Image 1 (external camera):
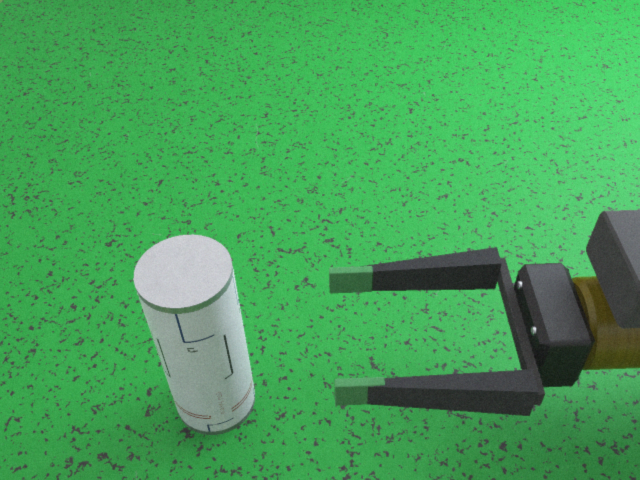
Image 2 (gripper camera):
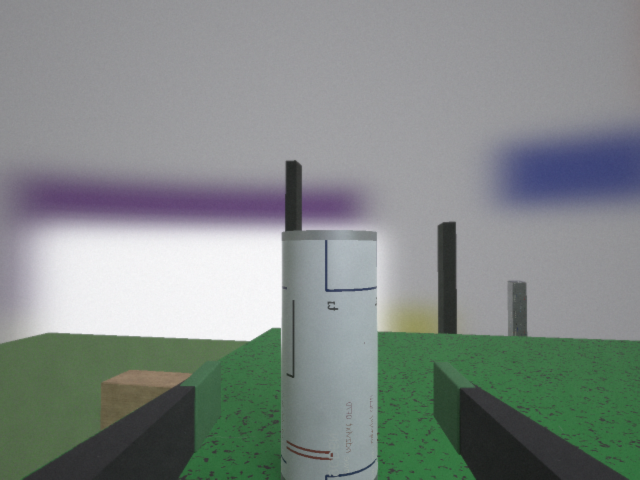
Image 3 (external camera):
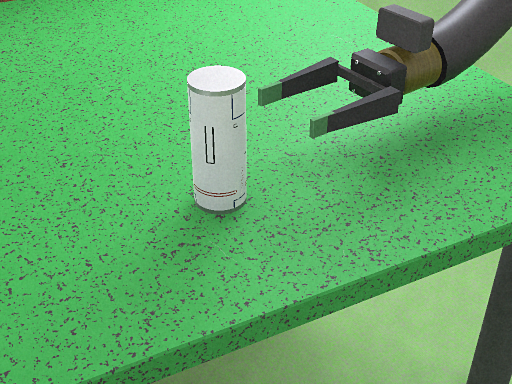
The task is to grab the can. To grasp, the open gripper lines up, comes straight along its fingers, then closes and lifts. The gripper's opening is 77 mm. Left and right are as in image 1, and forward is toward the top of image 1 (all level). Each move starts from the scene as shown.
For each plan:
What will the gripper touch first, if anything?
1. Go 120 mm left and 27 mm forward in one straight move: The can
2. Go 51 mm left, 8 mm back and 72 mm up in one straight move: Nothing
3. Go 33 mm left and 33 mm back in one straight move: Nothing
